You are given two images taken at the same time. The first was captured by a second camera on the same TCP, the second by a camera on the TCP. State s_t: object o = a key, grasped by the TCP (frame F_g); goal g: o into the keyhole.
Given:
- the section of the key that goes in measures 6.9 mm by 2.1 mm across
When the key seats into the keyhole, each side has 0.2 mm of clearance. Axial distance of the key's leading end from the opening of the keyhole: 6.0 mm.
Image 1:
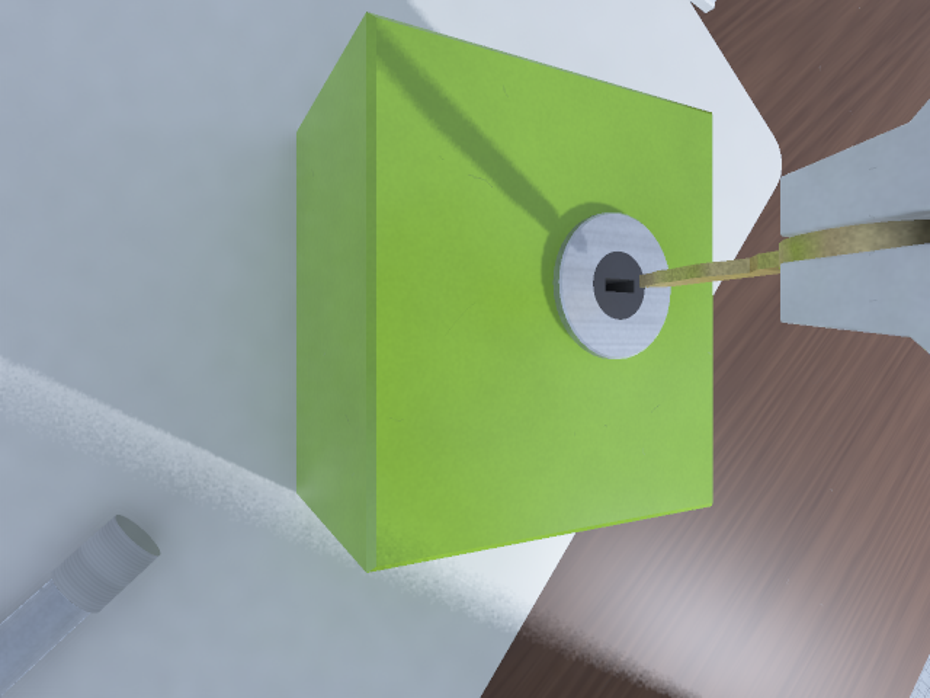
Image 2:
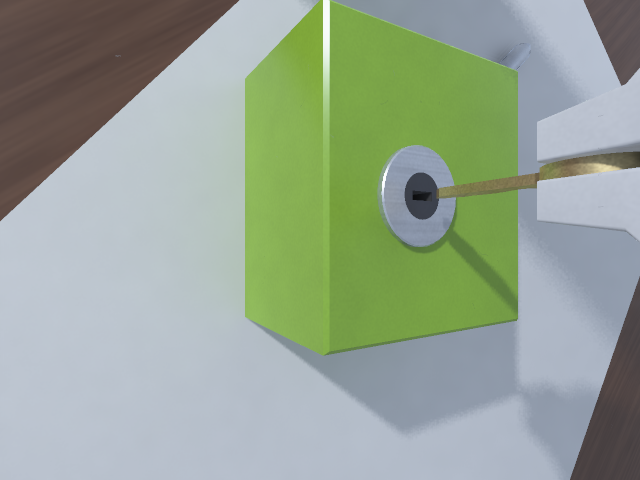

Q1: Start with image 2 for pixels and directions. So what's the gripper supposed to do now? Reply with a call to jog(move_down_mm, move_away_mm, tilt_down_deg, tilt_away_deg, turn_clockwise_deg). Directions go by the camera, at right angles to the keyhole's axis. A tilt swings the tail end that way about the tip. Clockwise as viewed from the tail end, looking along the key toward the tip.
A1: jog(-0.1, 0.0, 0, 0, 0)
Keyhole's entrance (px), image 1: (619, 285)
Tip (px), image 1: (643, 281)
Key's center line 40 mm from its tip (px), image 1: (902, 245)
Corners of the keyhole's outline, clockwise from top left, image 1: (604, 277), (633, 279), (633, 293), (604, 291)
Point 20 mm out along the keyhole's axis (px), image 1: (710, 272)
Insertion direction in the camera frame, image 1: [-0.47, 0.00, 0.88]
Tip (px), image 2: (439, 194)
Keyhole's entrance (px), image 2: (422, 196)
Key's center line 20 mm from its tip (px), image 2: (512, 184)
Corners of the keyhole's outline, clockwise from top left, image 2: (412, 190), (431, 192), (431, 201), (412, 199)
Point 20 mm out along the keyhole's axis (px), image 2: (487, 187)
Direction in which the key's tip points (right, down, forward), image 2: [-0.52, 0.00, 0.86]
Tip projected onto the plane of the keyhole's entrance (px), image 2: (422, 196)
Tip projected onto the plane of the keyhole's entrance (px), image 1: (619, 284)
